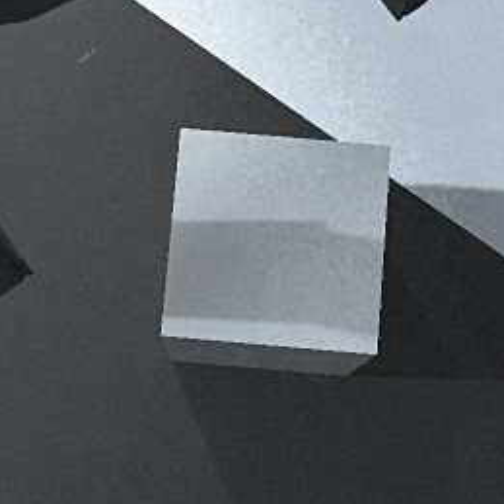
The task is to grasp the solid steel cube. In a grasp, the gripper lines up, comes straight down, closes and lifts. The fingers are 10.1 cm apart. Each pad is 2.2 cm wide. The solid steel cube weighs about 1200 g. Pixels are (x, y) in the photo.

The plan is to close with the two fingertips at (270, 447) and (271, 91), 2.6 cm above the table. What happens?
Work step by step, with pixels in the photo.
Way in: clear.
The fingers overlap it by 2.7 cm from their tips.
Width at the pads: 5.4 cm
Once gripped, the pads press on it about 5° from head-on.
Weight: about 1200 g
Center of mass: (270, 263), 0.1 cm horizontally from the middle of where it's gripped
The pads can hold that.
Answer: It's held firmly, and lifts cleanly.
